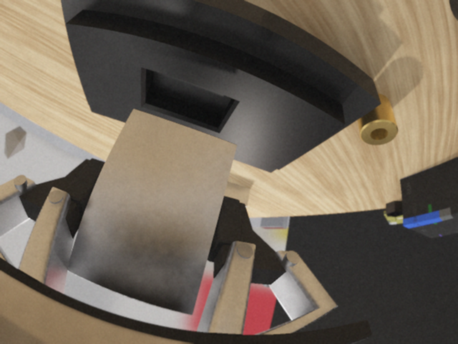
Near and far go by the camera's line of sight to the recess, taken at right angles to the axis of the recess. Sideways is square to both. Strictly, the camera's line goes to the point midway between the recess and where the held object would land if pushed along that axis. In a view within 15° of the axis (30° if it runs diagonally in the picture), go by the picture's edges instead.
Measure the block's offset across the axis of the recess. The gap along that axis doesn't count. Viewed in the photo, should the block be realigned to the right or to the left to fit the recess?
Left
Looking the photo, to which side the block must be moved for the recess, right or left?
Left
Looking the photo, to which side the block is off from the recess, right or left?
Right
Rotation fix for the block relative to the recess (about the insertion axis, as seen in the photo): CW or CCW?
CW
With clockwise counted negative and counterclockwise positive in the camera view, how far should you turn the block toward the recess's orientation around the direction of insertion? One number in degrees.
-3°
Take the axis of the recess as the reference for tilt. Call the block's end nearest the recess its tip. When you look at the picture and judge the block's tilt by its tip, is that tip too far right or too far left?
The tip is too far right.
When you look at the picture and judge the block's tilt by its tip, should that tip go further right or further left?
The tip should go further left.
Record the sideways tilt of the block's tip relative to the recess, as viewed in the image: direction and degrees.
Right, 2°
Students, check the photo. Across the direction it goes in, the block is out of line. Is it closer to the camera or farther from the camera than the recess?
Closer
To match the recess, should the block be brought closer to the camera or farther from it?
Farther
